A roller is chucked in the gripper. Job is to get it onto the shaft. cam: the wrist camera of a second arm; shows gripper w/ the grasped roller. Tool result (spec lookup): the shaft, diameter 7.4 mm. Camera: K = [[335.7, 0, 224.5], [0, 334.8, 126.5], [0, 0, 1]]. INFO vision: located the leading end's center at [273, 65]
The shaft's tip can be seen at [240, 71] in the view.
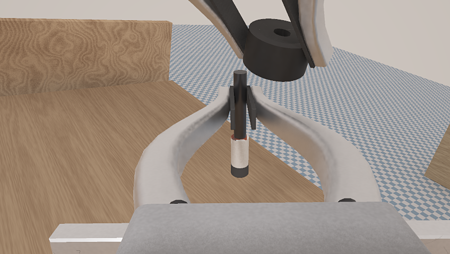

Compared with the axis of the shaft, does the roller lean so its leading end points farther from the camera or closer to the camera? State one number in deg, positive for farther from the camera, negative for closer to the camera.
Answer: 12
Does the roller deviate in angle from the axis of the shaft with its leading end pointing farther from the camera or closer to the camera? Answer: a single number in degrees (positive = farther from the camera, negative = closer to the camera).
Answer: 12
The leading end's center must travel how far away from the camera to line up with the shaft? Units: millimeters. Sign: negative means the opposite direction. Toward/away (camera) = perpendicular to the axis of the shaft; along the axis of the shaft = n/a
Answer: 10.4
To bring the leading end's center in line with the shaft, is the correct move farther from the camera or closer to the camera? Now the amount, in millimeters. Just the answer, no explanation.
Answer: 10.4 mm farther
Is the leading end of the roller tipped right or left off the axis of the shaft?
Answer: Left
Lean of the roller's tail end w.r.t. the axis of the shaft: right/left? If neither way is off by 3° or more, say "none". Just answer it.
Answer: Right
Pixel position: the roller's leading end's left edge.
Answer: [242, 60]
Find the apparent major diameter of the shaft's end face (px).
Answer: 14
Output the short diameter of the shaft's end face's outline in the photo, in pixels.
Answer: 4
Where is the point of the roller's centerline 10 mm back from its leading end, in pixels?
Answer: [278, 47]
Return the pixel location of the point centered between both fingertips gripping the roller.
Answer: [283, 57]
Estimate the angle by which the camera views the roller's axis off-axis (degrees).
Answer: 62
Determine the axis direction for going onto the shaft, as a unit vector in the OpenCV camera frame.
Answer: [0.02, 0.89, 0.46]
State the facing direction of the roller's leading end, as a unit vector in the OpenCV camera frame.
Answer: [-0.14, 0.76, 0.63]
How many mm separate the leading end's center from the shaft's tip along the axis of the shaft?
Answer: 6.9 mm
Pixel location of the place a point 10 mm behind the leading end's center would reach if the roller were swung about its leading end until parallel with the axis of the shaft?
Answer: [274, 45]
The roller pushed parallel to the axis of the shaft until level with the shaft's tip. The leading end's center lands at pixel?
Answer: [272, 78]
